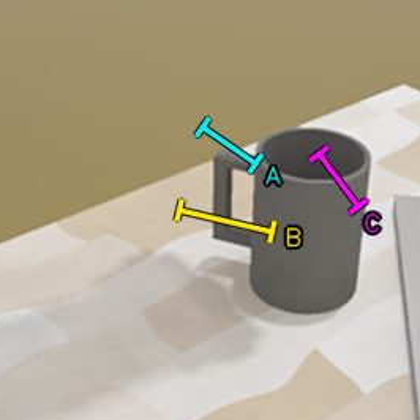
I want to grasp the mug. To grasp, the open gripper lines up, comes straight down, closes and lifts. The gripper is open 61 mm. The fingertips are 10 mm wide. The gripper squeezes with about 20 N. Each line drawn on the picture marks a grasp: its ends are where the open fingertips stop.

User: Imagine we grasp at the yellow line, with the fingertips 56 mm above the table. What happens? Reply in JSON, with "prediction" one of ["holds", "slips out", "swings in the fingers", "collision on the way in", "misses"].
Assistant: {"prediction": "collision on the way in"}
